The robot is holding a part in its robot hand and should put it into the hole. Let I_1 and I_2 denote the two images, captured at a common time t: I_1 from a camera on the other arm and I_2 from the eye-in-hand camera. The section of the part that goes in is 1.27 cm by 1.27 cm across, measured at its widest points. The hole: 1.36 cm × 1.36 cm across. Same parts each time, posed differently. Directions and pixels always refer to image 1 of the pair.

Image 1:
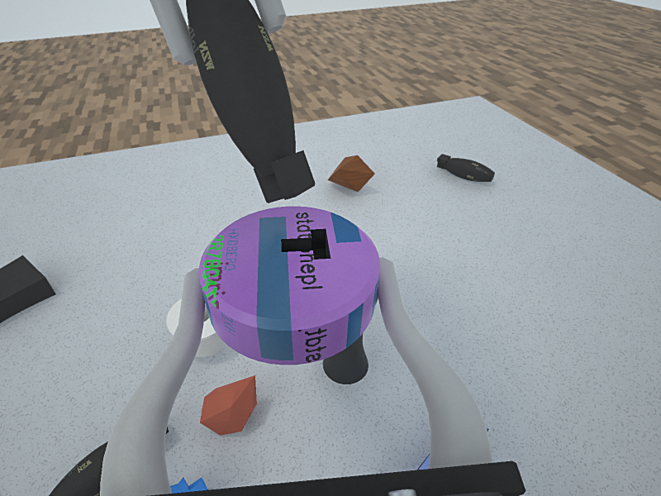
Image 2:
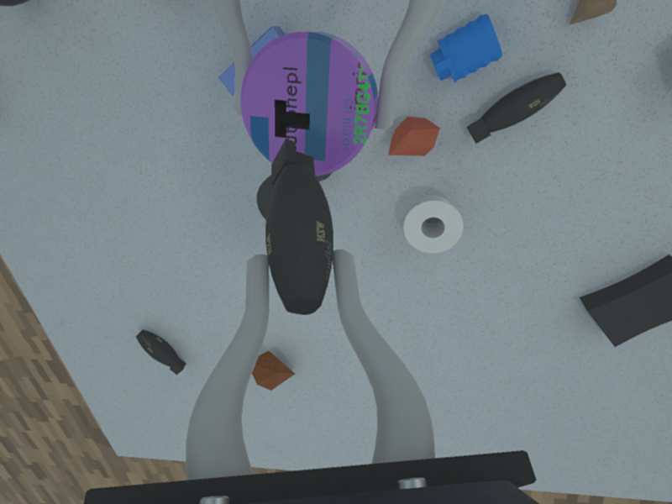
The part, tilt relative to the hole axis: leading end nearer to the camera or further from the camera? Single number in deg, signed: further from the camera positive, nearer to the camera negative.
-27
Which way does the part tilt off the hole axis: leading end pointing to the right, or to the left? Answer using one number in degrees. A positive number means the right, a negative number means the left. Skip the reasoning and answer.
18
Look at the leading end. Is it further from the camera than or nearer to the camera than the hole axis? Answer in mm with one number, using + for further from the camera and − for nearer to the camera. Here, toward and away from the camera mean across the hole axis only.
10.4
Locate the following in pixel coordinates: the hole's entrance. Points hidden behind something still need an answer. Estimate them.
(304, 244)
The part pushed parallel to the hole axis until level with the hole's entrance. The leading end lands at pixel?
(289, 223)

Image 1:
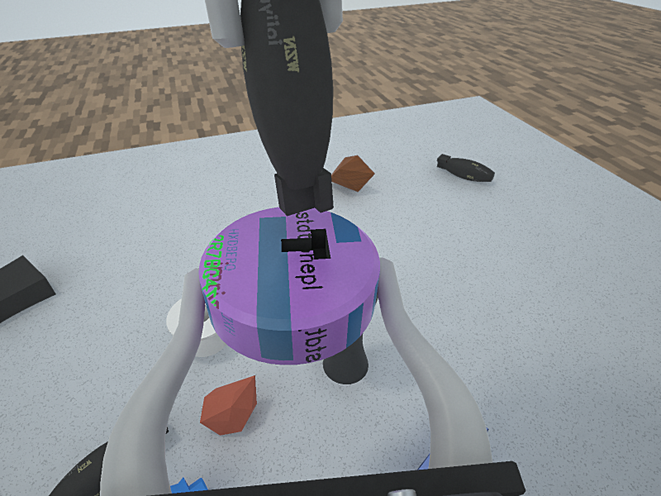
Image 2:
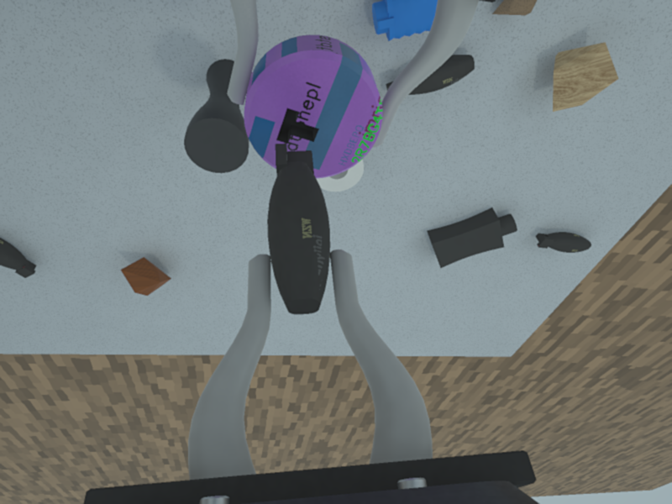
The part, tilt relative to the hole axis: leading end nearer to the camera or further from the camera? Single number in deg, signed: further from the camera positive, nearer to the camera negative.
-8
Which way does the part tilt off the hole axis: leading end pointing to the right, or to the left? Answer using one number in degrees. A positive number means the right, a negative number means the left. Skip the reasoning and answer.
5
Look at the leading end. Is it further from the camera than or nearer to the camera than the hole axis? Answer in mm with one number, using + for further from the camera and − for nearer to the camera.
5.6
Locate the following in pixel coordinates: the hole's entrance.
(304, 244)
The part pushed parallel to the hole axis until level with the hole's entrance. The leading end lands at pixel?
(304, 232)
